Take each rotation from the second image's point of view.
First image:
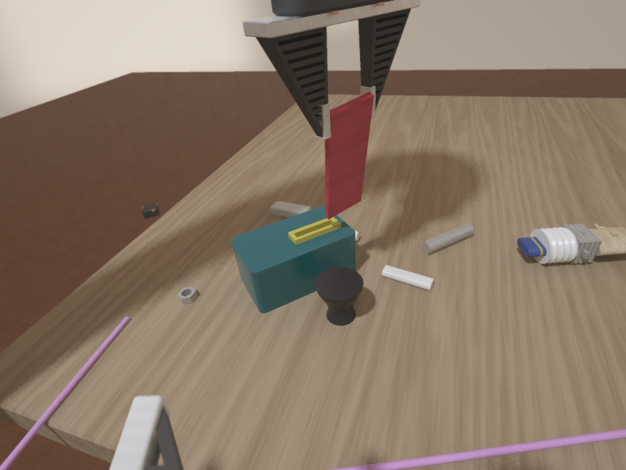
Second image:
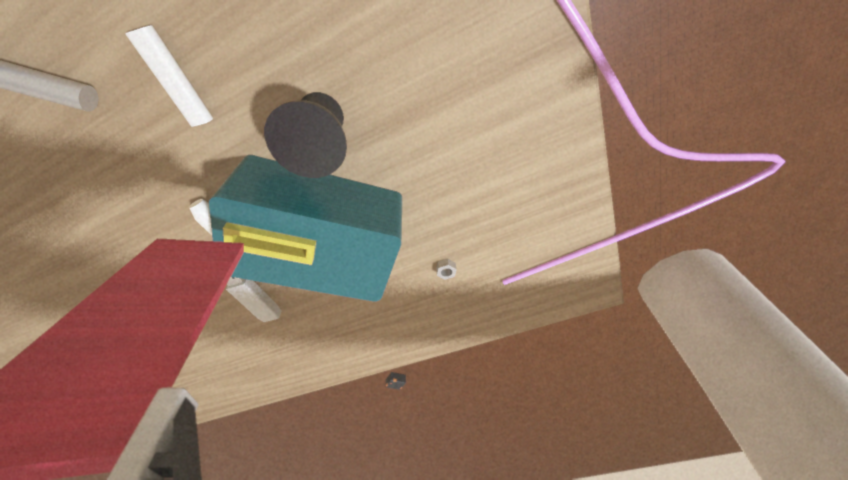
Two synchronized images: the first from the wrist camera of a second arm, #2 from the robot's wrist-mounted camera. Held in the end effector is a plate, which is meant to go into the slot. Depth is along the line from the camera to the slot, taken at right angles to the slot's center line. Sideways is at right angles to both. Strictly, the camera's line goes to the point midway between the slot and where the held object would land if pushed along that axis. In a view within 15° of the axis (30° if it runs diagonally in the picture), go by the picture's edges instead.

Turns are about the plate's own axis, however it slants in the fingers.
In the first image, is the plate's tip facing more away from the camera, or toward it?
Away
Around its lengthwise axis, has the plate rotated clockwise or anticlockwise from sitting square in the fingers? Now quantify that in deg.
Clockwise, 8.7°
